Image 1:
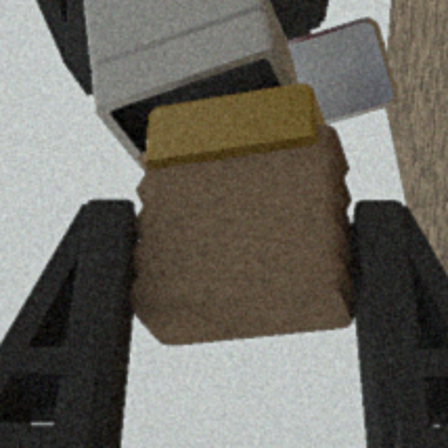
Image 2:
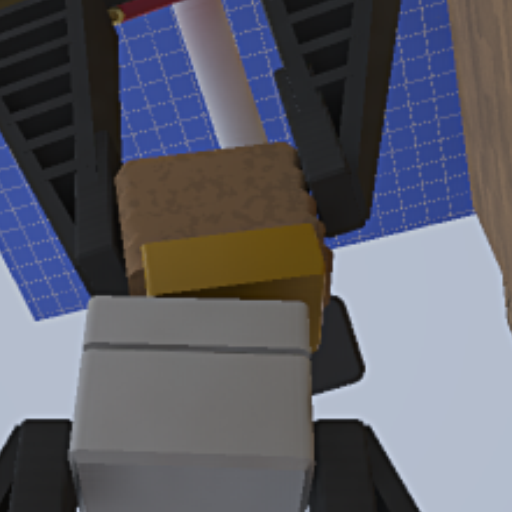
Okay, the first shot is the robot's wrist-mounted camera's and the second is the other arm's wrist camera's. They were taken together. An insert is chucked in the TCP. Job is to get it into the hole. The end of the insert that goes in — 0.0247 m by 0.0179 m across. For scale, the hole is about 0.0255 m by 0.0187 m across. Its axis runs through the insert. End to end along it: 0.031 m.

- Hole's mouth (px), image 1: [206, 116]
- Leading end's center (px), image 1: [244, 127]
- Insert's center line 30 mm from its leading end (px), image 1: [244, 314]
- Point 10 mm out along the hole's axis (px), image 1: [216, 170]
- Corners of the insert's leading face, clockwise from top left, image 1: [152, 107], [308, 82], [331, 146], [188, 168]
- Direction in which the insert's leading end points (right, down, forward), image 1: [0.01, -0.80, 0.60]
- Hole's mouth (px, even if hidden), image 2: [197, 348]
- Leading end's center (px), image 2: [239, 324]
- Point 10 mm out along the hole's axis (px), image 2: [200, 291]
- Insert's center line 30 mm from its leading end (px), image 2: [208, 183]
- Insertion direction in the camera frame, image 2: [-0.05, 0.78, -0.62]
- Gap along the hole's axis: 5 mm
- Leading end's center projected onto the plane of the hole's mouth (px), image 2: [238, 352]
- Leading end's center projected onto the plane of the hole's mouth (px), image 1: [239, 102]
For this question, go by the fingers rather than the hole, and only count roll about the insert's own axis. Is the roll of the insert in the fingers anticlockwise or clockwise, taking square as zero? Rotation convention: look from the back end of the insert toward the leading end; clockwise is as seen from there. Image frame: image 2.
Anticlockwise
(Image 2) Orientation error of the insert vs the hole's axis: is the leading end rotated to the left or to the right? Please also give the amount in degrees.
Right, 10°
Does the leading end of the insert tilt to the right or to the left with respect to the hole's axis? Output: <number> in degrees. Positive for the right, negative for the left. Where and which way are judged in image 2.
10
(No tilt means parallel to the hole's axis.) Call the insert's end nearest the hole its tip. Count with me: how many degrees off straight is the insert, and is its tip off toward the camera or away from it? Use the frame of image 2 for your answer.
4 degrees, toward the camera.
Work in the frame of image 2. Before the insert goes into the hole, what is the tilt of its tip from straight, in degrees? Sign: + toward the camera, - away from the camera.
+4°
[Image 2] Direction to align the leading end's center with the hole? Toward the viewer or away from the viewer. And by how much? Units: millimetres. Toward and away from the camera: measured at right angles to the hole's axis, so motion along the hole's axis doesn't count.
Toward, 1 mm
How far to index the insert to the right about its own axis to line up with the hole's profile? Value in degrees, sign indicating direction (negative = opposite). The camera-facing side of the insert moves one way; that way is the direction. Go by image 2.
2
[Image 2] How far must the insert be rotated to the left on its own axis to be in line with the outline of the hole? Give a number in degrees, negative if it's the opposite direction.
-2
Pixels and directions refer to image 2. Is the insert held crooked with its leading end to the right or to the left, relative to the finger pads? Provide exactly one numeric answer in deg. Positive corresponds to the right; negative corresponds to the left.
0
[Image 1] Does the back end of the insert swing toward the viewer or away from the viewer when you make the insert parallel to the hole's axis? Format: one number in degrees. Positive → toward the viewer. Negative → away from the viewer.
-2
